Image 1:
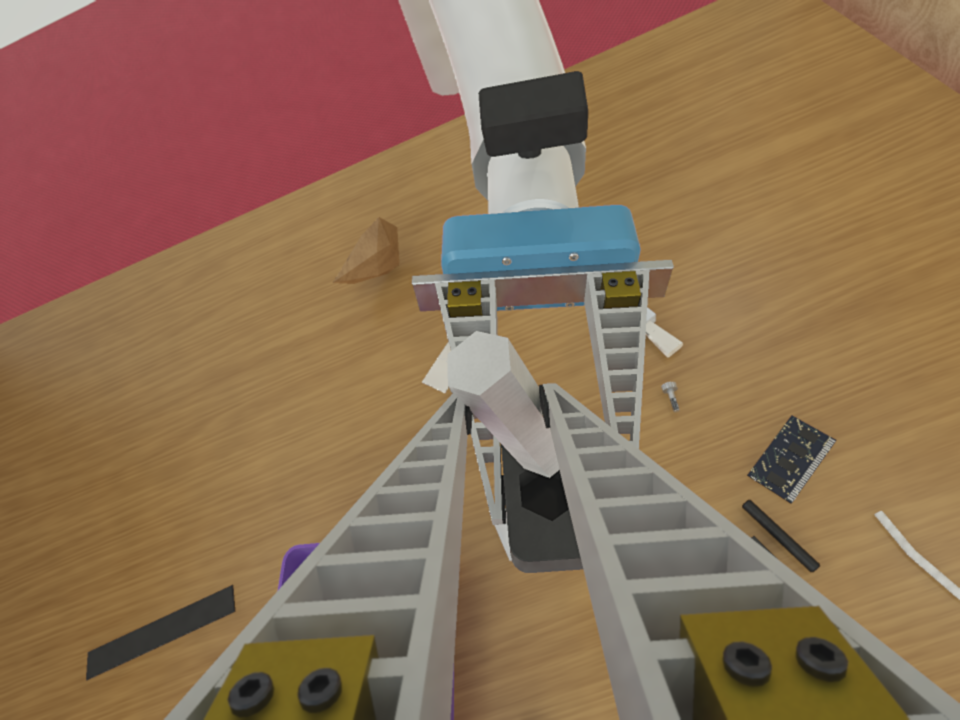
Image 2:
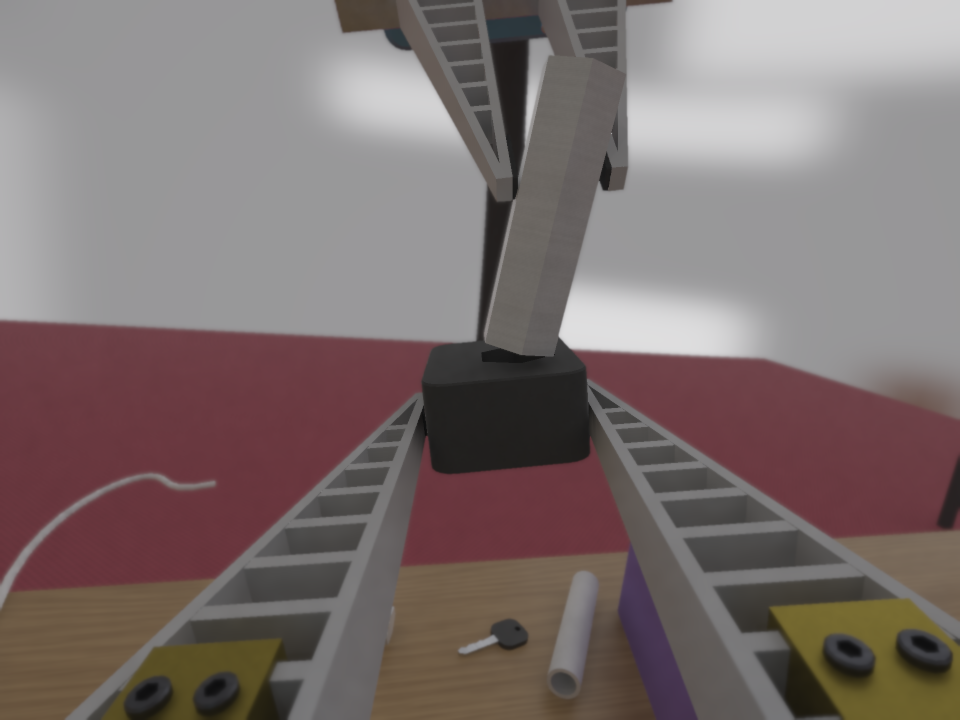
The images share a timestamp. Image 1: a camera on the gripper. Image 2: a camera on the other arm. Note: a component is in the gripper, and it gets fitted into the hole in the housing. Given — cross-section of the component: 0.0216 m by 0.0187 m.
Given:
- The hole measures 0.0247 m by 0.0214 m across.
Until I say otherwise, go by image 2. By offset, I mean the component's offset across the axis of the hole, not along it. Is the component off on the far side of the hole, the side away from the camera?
No
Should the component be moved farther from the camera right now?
Yes
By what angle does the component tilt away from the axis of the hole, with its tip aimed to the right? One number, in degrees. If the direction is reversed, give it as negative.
-17
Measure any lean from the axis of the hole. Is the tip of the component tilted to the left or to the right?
The tip is tilted to the left.
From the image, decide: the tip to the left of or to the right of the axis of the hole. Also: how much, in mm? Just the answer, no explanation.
Right, 0.4 mm
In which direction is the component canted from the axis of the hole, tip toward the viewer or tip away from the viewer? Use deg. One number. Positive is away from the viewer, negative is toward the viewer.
+1
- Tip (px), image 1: (546, 450)
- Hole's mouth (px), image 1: (548, 488)
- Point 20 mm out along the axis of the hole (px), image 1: (549, 471)
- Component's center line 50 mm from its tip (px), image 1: (501, 393)
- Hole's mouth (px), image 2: (516, 353)
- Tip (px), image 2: (517, 344)
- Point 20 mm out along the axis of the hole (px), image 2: (511, 287)
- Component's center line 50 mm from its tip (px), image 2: (562, 155)
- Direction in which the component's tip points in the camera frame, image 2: [-0.21, 0.94, 0.26]
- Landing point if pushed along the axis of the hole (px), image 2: (519, 364)
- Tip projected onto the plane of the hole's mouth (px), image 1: (545, 455)
